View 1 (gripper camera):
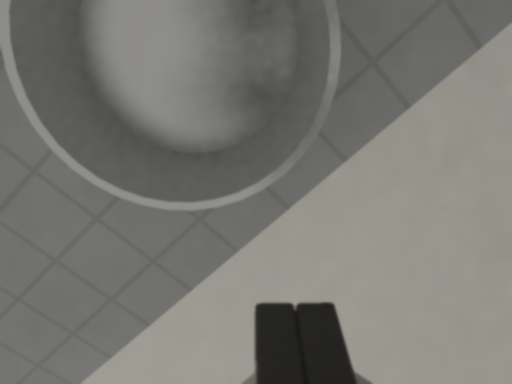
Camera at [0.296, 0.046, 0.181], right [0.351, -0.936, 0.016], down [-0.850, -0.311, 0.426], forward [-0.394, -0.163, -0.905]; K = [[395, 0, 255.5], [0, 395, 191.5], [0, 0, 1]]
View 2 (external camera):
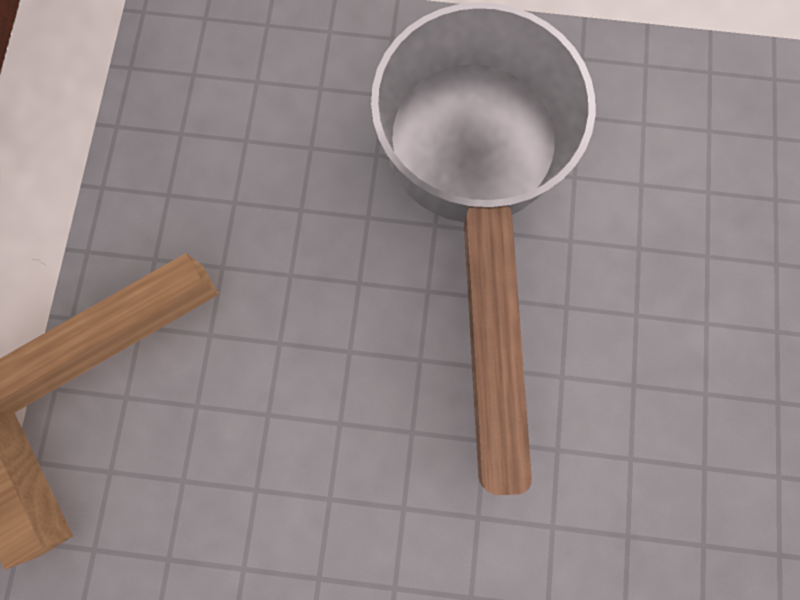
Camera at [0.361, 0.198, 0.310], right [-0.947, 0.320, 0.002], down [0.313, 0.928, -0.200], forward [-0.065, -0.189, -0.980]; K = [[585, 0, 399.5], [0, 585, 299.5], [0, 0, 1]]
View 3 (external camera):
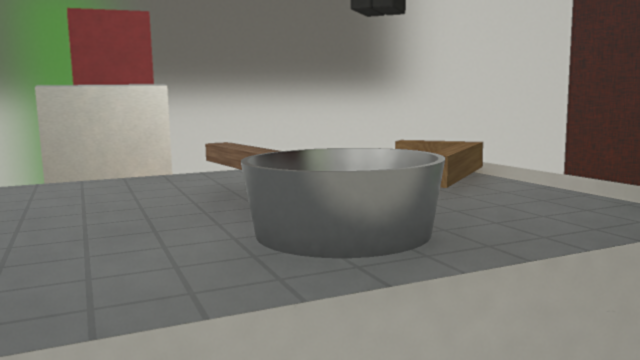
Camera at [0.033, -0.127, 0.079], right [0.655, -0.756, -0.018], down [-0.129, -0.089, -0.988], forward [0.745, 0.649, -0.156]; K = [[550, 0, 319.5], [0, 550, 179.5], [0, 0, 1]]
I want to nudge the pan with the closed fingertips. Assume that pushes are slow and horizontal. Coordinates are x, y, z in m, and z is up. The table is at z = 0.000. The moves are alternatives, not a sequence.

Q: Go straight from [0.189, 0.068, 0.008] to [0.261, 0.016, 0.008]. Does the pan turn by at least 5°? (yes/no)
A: yes

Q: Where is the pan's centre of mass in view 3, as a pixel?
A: [329, 200]

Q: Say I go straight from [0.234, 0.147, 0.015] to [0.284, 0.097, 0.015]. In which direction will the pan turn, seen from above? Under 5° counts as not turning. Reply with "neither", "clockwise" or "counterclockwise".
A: clockwise

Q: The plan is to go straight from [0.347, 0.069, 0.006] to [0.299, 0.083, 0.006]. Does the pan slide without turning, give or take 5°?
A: No.

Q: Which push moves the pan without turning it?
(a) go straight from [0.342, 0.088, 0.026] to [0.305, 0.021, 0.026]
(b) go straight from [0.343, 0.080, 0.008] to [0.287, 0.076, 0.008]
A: (b)
